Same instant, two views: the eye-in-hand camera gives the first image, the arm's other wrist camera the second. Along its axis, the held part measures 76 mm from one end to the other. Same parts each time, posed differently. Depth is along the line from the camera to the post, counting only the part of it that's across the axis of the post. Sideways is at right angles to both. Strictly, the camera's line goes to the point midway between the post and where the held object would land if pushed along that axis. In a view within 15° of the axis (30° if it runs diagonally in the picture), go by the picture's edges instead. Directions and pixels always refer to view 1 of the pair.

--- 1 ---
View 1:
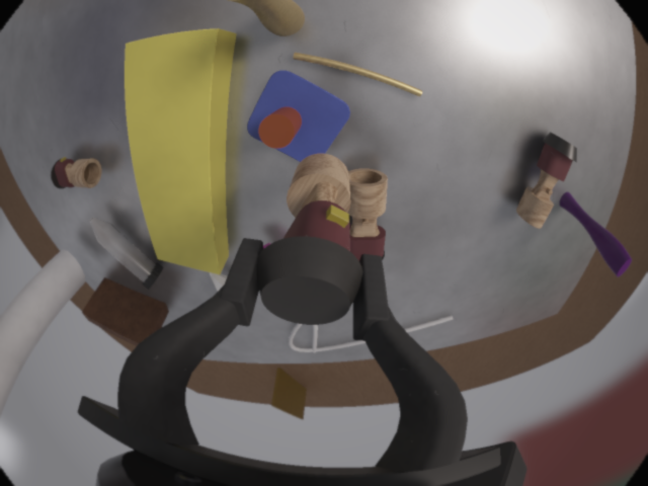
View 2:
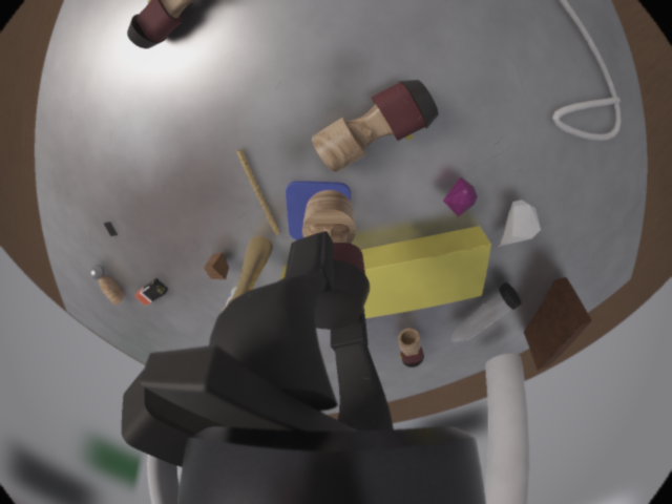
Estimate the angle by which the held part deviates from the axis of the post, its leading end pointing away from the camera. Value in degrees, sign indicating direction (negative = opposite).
-2.9
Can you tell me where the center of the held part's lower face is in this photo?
[321, 178]

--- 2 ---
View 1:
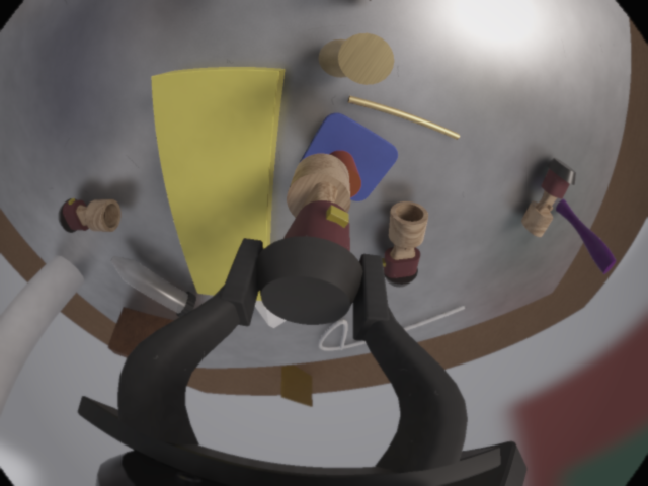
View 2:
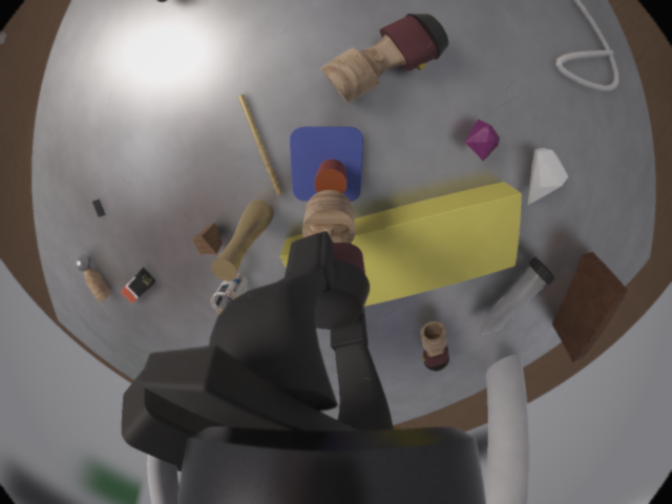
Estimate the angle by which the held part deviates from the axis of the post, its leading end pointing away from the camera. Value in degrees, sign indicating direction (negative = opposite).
1.4
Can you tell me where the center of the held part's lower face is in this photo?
[321, 178]

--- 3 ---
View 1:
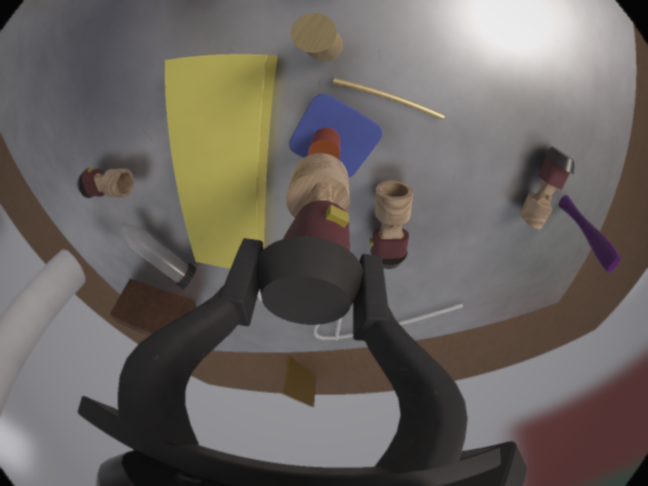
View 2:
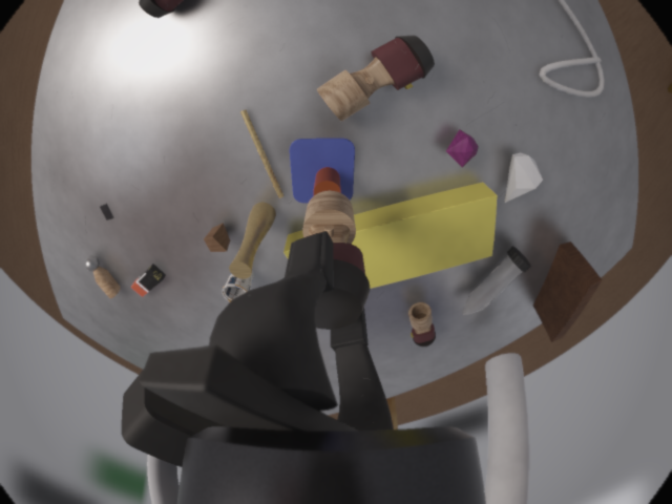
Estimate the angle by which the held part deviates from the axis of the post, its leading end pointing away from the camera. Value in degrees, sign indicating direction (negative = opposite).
-0.2
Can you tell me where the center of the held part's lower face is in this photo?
[320, 178]

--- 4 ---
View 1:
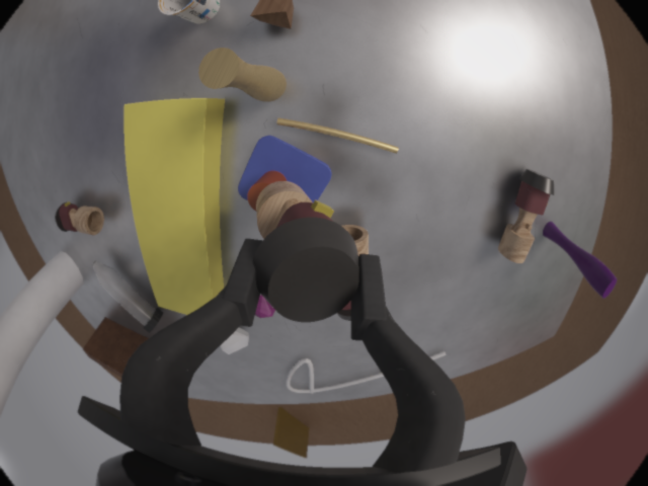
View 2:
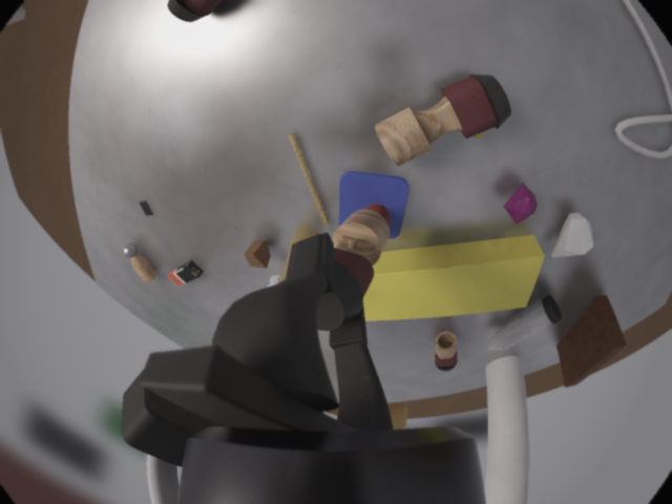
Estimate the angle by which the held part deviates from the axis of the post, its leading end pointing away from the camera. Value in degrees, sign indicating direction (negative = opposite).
13.2
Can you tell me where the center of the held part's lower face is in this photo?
[282, 206]
